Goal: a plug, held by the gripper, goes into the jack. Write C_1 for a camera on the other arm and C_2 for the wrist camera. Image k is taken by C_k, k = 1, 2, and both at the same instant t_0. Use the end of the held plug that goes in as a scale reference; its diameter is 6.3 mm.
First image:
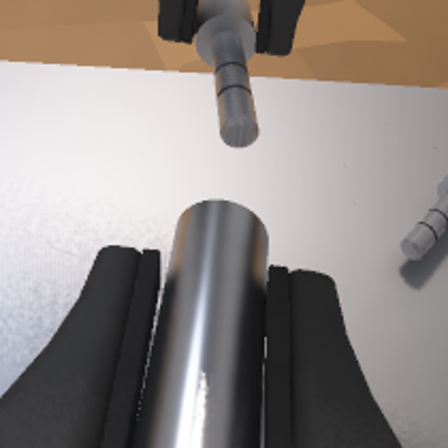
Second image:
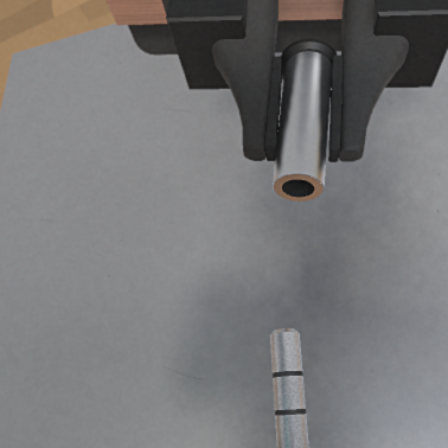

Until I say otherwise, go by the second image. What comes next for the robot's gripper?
Tilt the plug's rear end 9° left, pivoting on its tip. Shift the plug 8 mm toward the camera. Then slide it straight in.
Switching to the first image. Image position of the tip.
(240, 135)
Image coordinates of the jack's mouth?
(221, 236)
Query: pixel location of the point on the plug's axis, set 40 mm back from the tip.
(222, 18)
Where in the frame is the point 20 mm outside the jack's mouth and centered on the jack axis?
(234, 133)
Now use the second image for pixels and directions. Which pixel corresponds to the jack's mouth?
(298, 188)
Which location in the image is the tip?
(284, 330)
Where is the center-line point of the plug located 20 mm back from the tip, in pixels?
(291, 427)
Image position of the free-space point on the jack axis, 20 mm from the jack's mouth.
(290, 276)
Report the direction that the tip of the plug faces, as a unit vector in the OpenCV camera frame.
[-0.05, -0.96, 0.26]
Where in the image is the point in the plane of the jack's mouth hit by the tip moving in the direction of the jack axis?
(295, 206)
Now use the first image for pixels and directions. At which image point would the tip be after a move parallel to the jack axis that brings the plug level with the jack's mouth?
(224, 285)
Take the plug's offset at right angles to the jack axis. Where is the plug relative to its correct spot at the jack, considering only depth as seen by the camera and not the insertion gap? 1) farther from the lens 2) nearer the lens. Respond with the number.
1
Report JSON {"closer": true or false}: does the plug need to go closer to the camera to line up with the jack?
{"closer": true}
